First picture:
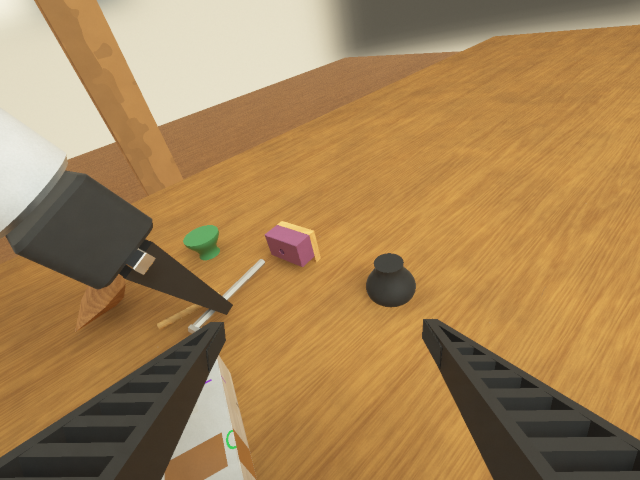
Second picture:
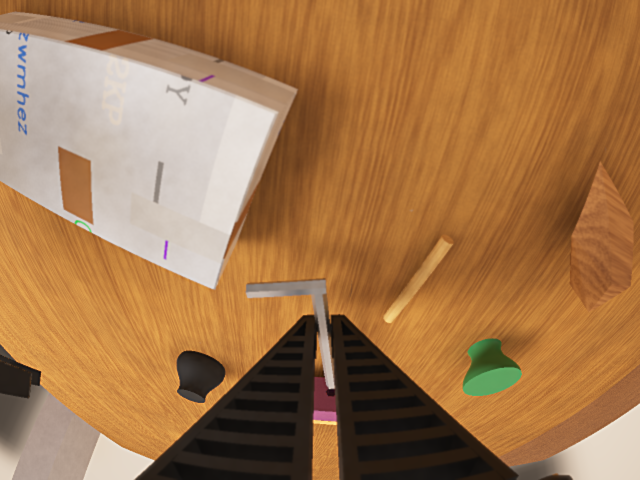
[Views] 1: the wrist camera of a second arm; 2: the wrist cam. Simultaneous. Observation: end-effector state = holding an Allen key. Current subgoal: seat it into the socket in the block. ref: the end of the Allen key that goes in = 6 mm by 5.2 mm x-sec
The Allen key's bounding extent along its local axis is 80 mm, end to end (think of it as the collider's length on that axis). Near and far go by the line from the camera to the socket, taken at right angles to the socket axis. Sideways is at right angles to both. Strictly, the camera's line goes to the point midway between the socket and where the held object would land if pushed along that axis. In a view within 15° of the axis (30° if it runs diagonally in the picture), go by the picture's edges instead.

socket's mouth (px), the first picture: (281, 251)
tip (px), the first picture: (263, 261)
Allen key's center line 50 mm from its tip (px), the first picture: (220, 302)
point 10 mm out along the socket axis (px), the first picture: (274, 258)
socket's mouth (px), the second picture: (331, 391)
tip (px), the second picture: (331, 384)
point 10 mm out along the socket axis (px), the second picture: (331, 385)
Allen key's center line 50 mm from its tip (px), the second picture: (324, 330)
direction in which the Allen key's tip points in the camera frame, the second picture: [0.09, 0.81, 0.58]
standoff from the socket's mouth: 21 mm
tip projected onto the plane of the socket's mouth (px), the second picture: (332, 399)
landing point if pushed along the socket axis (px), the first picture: (279, 247)
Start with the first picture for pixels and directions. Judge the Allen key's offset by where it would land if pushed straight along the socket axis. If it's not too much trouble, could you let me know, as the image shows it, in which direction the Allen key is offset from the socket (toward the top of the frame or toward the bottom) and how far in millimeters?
Toward the top of the frame, 4 mm
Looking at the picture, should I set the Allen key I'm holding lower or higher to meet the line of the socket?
lower
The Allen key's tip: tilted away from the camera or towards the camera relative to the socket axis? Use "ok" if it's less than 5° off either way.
ok
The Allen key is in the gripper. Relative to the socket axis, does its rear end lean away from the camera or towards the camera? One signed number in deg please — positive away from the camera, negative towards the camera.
-1
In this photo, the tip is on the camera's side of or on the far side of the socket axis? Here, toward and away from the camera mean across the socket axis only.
camera's side
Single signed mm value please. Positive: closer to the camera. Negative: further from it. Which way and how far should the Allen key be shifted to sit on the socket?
-3
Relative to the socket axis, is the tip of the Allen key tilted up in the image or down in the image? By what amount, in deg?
up, 4°
